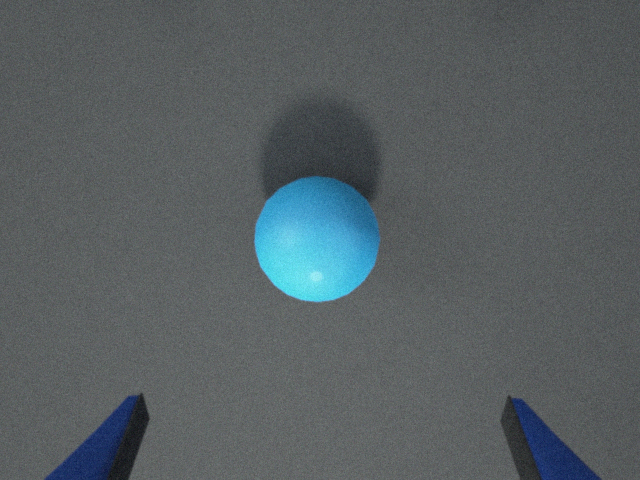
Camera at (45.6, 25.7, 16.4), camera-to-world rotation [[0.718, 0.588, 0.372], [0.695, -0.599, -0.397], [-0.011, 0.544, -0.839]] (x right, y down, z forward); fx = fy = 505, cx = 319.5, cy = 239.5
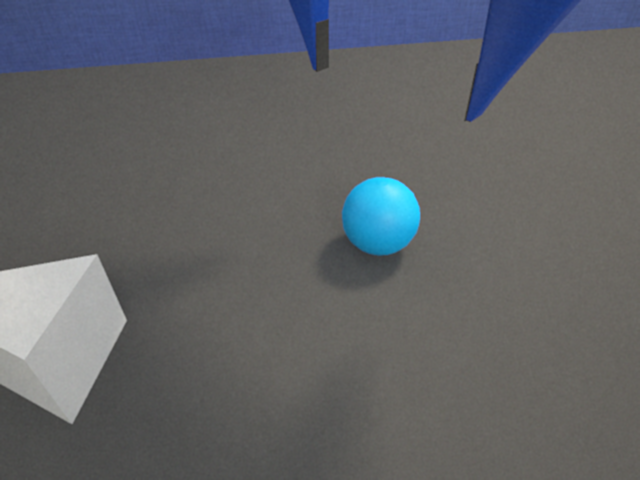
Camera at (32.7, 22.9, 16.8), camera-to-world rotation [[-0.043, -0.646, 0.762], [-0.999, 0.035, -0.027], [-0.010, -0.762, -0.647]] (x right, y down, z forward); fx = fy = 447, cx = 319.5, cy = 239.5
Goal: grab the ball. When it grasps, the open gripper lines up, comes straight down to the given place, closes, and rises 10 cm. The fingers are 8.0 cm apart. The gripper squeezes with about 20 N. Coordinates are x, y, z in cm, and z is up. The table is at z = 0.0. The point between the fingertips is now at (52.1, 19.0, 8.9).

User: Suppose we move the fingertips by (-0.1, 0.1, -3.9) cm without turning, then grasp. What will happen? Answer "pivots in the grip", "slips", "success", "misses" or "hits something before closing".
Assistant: misses

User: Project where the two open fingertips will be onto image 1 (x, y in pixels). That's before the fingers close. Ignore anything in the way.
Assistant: (185, 292) and (463, 293)

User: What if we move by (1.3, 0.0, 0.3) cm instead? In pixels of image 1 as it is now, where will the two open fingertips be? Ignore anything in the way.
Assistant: (190, 444) and (541, 447)

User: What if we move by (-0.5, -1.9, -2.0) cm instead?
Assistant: (112, 371) and (410, 373)

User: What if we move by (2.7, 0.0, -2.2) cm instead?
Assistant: (250, 387) and (537, 389)

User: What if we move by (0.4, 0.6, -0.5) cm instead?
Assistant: (182, 384) and (529, 387)

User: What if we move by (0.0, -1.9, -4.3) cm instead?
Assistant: (154, 319) and (411, 321)

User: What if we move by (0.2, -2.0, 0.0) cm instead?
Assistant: (106, 447) and (438, 450)

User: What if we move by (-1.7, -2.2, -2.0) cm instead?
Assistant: (65, 352) and (371, 355)
